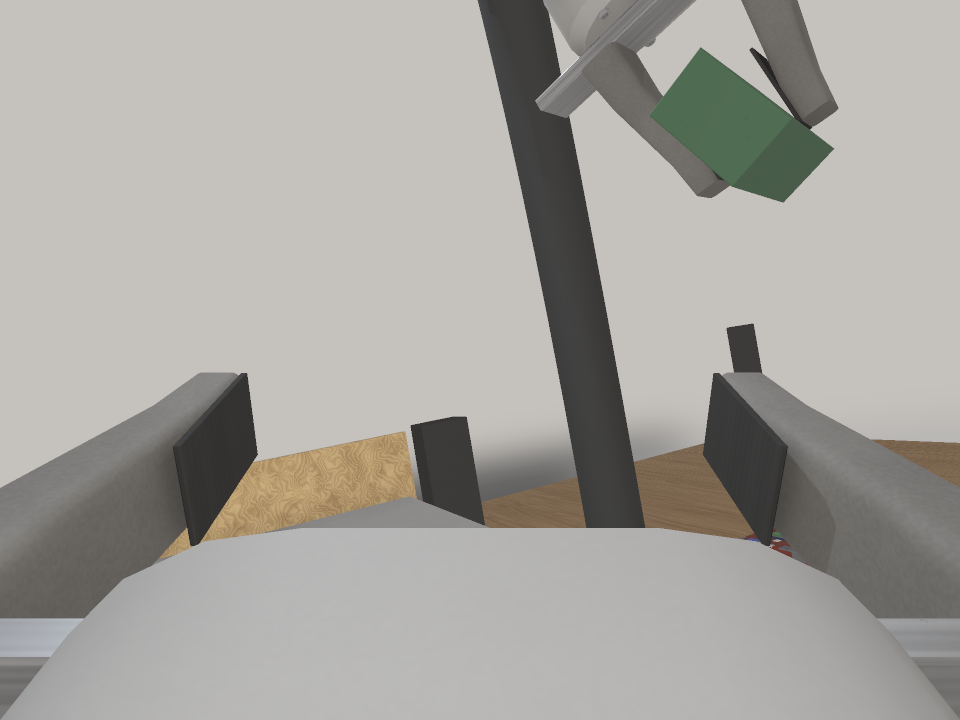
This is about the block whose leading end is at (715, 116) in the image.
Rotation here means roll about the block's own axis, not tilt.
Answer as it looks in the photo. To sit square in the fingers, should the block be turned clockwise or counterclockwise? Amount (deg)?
clockwise, 16 deg
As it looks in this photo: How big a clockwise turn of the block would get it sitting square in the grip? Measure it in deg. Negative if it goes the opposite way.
16
